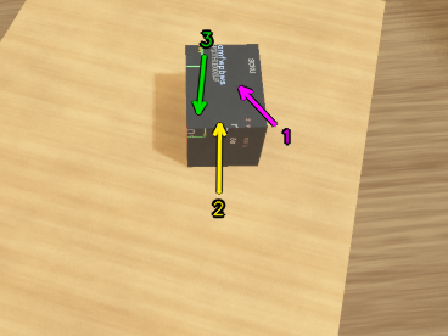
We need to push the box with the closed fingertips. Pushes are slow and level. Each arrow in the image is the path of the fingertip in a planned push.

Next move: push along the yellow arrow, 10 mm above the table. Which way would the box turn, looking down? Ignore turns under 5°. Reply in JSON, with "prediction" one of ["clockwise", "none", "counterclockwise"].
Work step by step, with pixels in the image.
The push goes from (219, 192) to (219, 124).
In the image, it goes mostly up.
The center of mass is at (222, 106). Projected to the push's height, it's at (221, 117).
The push's line passes through the center of mass.
Pushing up, through the center of mass, slides it with almost no turn.
Answer: {"prediction": "none"}
